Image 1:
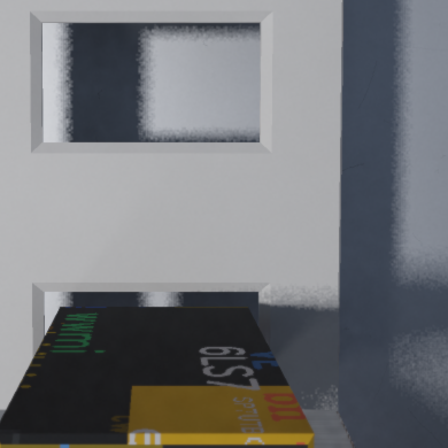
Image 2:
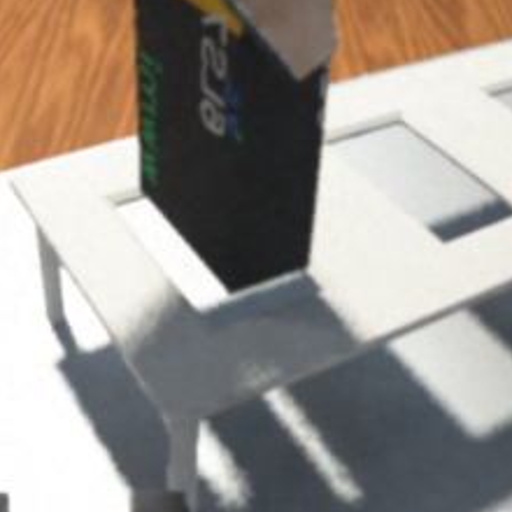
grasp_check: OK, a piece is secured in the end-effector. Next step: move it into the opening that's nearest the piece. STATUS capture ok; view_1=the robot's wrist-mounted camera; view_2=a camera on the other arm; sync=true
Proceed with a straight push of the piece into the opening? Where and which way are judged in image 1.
Yes. It's lined up and straight, so push it straight in.
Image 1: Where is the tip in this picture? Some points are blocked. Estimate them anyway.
x=154, y=348
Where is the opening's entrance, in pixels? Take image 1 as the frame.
x=151, y=351
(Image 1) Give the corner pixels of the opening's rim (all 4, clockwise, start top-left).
x=42, y=292, x=260, y=292, x=259, y=409, x=43, y=409
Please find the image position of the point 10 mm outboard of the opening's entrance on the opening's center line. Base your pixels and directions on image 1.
x=151, y=366
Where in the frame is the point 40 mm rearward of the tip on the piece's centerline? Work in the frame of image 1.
x=153, y=424
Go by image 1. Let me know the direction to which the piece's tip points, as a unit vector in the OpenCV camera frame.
[0.00, -0.05, 1.00]
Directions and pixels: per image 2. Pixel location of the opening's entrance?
x=213, y=239
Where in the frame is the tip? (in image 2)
x=220, y=230
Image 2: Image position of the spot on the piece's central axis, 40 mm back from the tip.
x=225, y=33
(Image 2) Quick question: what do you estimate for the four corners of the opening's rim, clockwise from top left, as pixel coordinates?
x=112, y=198, x=211, y=169, x=325, y=285, x=214, y=325
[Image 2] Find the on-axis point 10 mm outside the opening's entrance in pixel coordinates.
x=214, y=195
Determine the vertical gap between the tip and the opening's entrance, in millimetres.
2.1 mm
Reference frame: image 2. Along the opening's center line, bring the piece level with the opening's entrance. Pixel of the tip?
x=219, y=239
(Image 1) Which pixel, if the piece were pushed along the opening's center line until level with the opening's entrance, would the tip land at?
x=154, y=345
